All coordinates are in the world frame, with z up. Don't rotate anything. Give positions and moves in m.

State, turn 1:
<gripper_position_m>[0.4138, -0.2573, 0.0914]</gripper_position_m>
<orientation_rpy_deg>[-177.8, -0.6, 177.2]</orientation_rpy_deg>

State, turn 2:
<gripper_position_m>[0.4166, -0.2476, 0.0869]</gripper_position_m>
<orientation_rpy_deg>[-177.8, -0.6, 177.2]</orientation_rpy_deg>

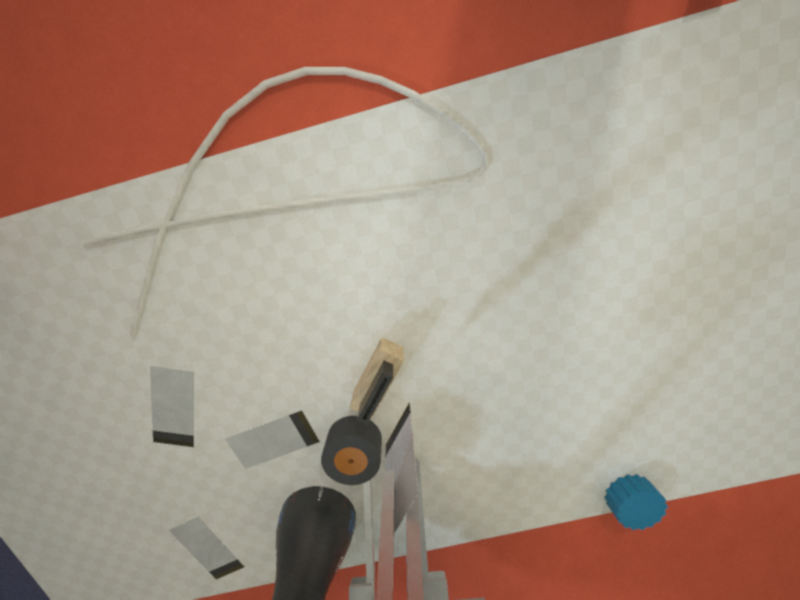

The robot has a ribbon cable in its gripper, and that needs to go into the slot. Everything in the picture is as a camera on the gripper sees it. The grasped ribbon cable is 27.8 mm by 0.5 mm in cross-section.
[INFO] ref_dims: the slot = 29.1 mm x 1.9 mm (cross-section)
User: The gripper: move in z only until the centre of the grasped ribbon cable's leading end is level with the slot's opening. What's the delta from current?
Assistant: [0.0000, 0.0000, -0.0126]

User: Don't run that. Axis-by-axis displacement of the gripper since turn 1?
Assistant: [0.0028, 0.0097, -0.0045]
